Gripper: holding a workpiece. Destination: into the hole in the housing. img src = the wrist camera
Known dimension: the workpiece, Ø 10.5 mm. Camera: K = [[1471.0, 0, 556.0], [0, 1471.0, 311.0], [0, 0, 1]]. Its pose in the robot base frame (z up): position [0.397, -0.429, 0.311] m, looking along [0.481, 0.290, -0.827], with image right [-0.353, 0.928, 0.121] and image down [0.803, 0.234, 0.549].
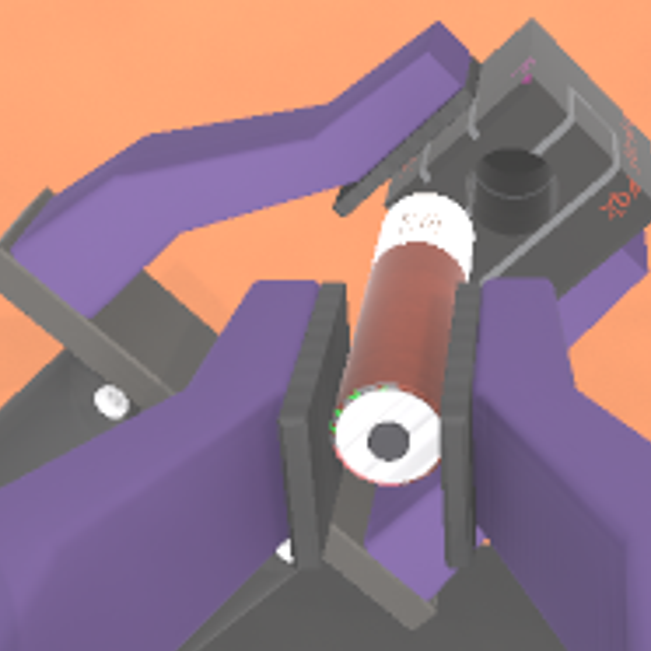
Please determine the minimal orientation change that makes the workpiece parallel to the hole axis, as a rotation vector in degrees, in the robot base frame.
[0, 0, 0]

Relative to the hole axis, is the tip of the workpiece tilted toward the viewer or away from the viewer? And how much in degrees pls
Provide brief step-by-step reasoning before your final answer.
If it were straight, the workpiece would be seen about 24° from end-on
It's seen about 24° from end-on
Its back end leans 24 - 24 = 0°
Answer: 0°

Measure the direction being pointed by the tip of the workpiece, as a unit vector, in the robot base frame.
[0.07, 0.15, -0.99]

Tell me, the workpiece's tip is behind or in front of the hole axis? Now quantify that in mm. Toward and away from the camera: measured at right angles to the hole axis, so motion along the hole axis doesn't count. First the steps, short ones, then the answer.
Tip at (427, 234), hole at (511, 192)
Gap along the axis ≈ 22.1 mm
Pushed straight in, it lands at (440, 165)
Its miss has a component of 17.9 px toward the viewer
Scale that way ≈ 7.27 px/mm
Offset = 17.9 / 7.27 = 2.5 mm
Answer: in front, 2.5 mm

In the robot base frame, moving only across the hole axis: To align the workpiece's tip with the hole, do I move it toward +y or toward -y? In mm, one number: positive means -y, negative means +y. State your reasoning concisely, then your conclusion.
Move to the right ≈ 9.5 mm, along [-0.22, 0.97, 0.13]
Move away from the viewer ≈ 2.5 mm, along [0.97, 0.21, 0.10]
y: 9.5 × 0.97 + 2.5 × 0.21 = 9.7 mm
Answer: -9.7

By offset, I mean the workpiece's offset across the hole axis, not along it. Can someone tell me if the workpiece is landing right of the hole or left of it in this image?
It's landing left of it.
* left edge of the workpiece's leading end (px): (383, 229)
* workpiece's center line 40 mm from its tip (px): (394, 414)
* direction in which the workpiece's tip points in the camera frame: [0.00, -0.45, 0.89]
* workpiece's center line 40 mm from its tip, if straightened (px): (394, 414)
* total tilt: 0°
